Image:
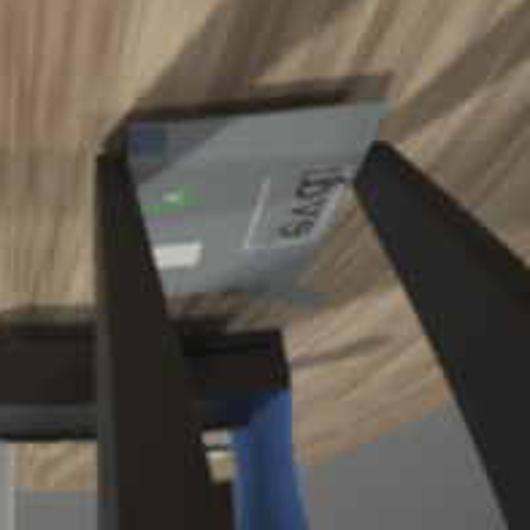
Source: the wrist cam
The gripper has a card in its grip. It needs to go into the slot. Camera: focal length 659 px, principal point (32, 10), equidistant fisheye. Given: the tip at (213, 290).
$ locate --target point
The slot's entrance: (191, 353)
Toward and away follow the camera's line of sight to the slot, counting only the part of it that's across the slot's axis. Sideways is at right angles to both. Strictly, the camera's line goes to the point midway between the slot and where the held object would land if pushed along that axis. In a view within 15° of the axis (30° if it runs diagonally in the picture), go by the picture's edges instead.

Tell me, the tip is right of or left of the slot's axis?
left

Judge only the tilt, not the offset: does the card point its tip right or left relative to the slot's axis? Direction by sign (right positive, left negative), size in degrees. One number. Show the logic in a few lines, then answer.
Tip at (213, 290)
50 mm back along its center line: (239, 207)
If it were straight, that would be at (260, 208)
The difference has a component of 18.4 px left
At about 4.13 px/mm, that's 18.4 / 4.13 = 4.5 mm
Its rear end leans asin(4.5 / 50) = 5° that way, so its tip points right
Final answer: 5

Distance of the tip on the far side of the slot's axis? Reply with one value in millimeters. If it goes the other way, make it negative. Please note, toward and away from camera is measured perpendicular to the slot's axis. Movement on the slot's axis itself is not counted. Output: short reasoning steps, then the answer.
Tip at (213, 290), slot at (191, 353)
Gap along the axis ≈ 35.0 mm
Pushed straight in, it lands at (189, 328)
Its miss has a component of 20.1 px away from the camera
Scale that way ≈ 2.72 px/mm
Offset = 20.1 / 2.72 = 7.4 mm
Final answer: 7.4
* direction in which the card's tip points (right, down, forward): [0.10, 0.73, 0.67]
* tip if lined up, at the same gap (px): (216, 318)
